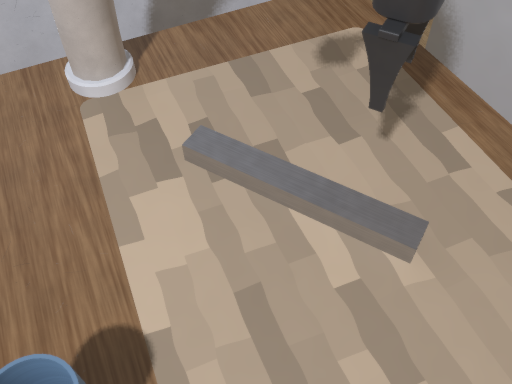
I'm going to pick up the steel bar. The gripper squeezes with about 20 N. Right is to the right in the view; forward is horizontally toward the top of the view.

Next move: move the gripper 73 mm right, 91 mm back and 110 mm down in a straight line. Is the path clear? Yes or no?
Yes
